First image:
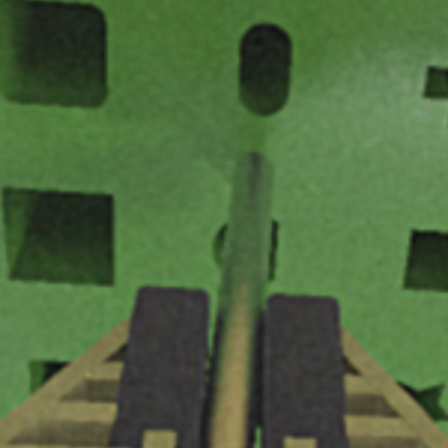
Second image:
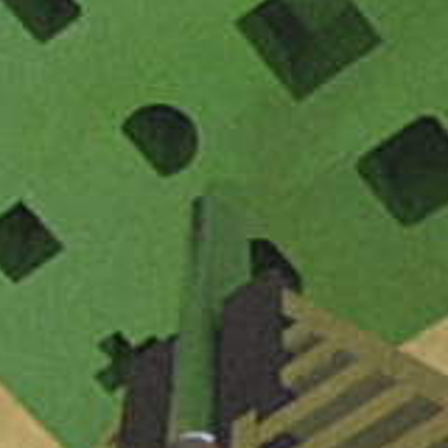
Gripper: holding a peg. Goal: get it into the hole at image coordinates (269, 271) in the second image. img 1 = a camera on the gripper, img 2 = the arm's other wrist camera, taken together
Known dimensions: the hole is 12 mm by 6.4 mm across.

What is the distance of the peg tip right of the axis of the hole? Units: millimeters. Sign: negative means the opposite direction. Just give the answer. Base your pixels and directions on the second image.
-6.9

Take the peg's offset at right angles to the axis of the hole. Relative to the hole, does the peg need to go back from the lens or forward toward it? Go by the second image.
Back from the lens, 10.6 mm.

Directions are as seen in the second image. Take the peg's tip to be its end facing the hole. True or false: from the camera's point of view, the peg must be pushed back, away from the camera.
True

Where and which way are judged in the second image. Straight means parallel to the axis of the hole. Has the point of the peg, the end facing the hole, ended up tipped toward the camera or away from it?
Away from it

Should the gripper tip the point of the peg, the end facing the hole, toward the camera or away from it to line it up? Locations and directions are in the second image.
Toward the camera
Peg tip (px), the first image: (253, 188)
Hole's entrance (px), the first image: (264, 70)
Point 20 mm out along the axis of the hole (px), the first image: (262, 144)
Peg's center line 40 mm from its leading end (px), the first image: (232, 404)
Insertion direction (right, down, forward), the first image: [-0.03, -0.58, 0.82]
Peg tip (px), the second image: (218, 226)
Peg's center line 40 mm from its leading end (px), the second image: (215, 396)
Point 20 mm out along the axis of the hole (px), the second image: (276, 350)
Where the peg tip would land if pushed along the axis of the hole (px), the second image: (218, 205)
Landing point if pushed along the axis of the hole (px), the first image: (254, 164)
